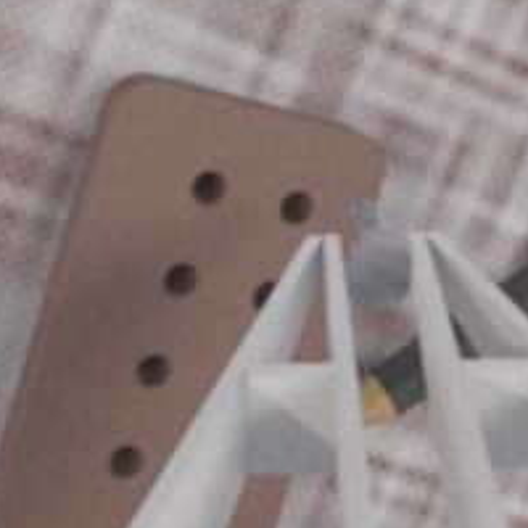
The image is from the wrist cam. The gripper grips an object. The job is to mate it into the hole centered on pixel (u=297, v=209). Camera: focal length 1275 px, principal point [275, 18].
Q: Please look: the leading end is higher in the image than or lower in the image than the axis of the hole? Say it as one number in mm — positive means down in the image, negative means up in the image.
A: -6.1
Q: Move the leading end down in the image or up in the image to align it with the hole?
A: down
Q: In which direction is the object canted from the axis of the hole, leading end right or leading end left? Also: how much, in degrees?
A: 18 deg right
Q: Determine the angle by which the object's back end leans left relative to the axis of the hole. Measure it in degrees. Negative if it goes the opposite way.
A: 18
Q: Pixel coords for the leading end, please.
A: [362, 211]
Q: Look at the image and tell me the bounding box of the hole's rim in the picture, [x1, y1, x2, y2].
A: [281, 192, 312, 225]
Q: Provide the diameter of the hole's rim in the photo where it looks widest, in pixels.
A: 33
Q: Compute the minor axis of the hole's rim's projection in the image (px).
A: 30
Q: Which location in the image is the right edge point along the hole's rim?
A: [313, 207]
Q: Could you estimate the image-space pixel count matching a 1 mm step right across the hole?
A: 7.2
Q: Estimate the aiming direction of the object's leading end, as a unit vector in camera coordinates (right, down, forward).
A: [0.00, -0.16, 0.99]
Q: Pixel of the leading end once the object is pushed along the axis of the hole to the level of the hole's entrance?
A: [298, 164]
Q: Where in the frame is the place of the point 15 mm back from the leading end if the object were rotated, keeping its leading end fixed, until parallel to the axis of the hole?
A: [417, 251]
